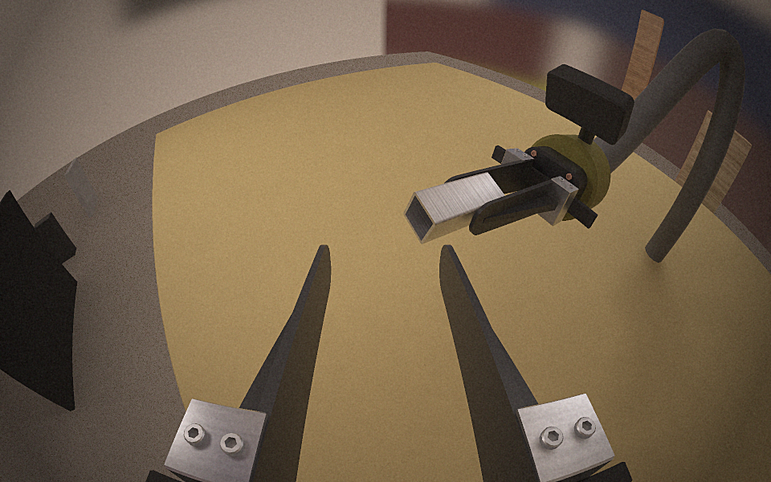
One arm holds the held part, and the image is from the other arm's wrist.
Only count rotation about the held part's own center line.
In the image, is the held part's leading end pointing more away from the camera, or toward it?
toward
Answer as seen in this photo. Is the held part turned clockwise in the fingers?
yes
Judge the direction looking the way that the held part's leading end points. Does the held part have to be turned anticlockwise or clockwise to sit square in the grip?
clockwise
